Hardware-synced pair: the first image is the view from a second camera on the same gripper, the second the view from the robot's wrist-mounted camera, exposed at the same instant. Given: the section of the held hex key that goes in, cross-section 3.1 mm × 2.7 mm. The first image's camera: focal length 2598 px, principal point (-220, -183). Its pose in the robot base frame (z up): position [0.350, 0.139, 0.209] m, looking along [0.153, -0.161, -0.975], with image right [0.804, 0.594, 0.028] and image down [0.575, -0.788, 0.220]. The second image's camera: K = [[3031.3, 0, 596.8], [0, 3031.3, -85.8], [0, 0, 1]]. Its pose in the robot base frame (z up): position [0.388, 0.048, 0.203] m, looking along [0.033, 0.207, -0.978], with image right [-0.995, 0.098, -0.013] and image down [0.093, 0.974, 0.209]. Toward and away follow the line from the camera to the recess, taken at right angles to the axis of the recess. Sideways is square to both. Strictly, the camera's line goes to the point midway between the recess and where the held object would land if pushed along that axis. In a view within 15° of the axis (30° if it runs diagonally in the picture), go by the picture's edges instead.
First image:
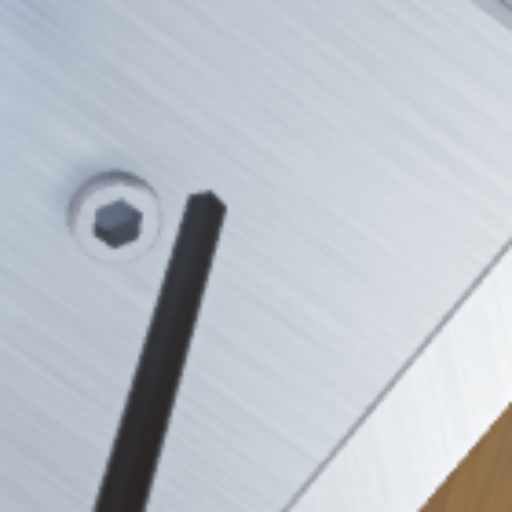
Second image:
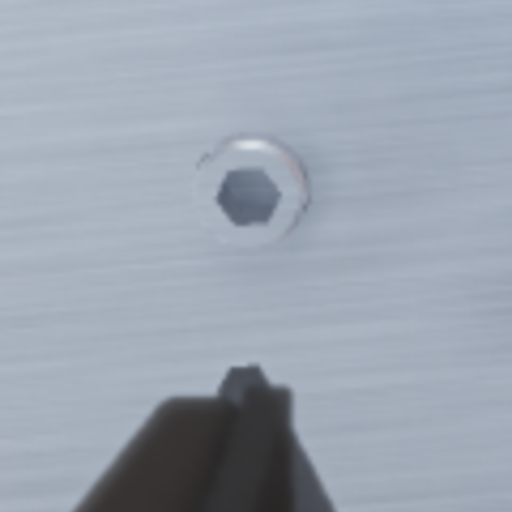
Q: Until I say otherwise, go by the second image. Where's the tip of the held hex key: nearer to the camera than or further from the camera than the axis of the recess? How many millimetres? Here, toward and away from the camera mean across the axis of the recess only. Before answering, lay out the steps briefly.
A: The second image: tip at (245, 390), recess at (248, 196)
The first image: tip at (205, 209), recess at (117, 224)
Let g be the gap along the axis, d the offset away from the second image's camera, and s the offset to the right in the second image
s ≈ 3.8 mm
In the second image it looks 10.0 mm out along the axis: 0.32 g + 0.95 d - 0.03 s = 10.0
In the first image it looks 1.3 mm out along the axis: 0.4 g - 0.06 d - 0.92 s = 1.3
Solving: g = 12.9 mm, d = 6.3 mm
=> Further, 6.3 mm

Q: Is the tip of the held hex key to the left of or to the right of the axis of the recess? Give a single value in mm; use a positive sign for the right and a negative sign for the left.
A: 3.8
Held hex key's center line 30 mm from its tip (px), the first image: (142, 430)
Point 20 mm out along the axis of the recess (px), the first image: (164, 336)
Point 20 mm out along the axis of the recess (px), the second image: (200, 310)
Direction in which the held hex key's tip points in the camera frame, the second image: [-0.16, 0.05, 0.99]
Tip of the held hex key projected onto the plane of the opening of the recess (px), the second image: (272, 311)
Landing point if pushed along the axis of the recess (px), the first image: (172, 143)

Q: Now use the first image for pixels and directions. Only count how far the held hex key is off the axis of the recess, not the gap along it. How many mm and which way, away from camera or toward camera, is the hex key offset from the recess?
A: 4.0 mm toward the camera.

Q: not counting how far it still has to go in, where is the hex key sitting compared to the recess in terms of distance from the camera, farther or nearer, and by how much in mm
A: nearer, 4.0 mm
